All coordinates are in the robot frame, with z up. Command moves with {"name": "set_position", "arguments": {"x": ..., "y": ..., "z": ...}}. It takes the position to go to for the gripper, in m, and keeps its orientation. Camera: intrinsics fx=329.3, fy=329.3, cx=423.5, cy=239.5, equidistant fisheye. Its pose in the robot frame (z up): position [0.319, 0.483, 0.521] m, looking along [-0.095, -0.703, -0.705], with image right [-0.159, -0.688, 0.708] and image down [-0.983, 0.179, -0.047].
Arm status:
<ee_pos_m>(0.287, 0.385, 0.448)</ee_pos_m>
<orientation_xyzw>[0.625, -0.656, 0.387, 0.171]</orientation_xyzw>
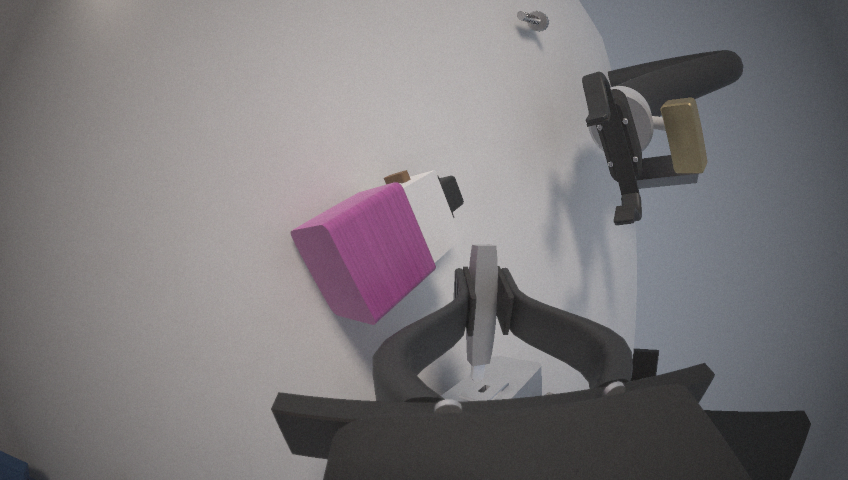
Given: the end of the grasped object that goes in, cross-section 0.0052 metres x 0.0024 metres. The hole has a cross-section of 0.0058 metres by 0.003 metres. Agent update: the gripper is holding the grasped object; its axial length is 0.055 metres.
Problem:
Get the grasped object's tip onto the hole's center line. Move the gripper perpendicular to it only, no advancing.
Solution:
{"name": "set_position", "arguments": {"x": 0.287, "y": 0.381, "z": 0.448}}
